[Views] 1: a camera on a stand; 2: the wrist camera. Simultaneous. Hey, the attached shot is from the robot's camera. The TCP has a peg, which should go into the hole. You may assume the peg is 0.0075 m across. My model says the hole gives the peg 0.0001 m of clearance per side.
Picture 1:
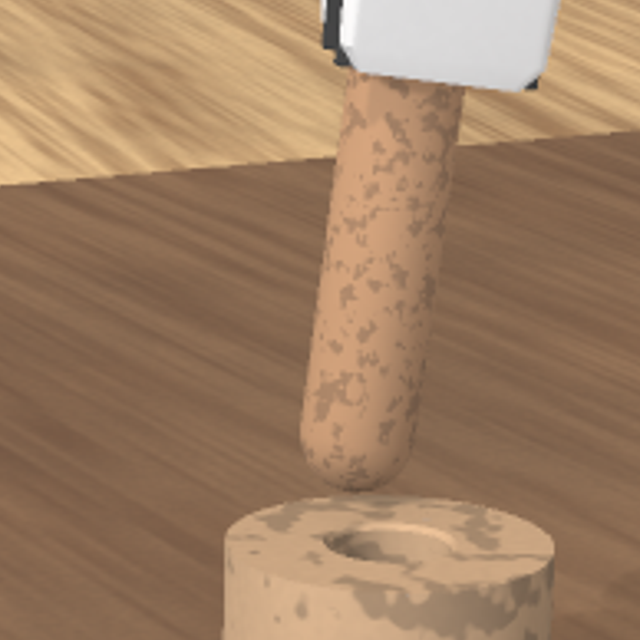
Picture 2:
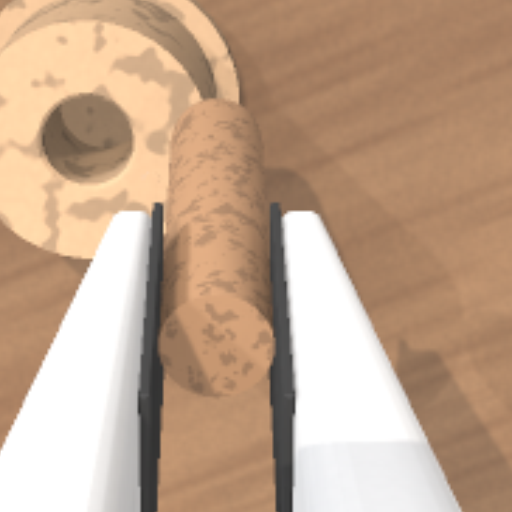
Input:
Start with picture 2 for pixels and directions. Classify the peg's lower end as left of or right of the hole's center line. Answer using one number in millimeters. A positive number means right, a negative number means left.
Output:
10.1
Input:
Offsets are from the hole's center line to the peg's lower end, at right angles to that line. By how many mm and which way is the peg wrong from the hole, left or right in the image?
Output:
10.1 mm right
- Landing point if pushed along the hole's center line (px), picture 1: (349, 493)
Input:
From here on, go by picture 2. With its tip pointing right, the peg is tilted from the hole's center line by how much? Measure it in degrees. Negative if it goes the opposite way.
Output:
-4
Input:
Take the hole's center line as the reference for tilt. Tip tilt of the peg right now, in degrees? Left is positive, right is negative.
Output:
+4°
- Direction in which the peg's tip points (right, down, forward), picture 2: [0.00, -0.41, 0.91]
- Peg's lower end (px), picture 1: (349, 489)
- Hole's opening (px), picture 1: (390, 542)
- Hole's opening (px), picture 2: (87, 141)
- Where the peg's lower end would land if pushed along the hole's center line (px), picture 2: (216, 126)
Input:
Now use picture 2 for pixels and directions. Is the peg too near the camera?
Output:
Yes
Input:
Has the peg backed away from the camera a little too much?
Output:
No
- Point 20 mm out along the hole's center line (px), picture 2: (57, 212)
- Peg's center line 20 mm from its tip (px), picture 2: (216, 225)
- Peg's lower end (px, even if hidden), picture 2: (216, 127)
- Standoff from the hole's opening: 0.2 mm
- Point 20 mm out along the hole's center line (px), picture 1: (400, 229)
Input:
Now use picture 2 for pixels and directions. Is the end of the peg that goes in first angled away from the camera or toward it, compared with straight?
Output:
toward
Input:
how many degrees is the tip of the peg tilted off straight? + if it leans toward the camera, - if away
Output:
+6°
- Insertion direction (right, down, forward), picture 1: [-0.03, 0.93, 0.37]
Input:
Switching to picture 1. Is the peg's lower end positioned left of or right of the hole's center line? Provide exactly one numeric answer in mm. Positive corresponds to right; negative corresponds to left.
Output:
-2.7
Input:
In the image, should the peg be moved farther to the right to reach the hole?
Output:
Yes
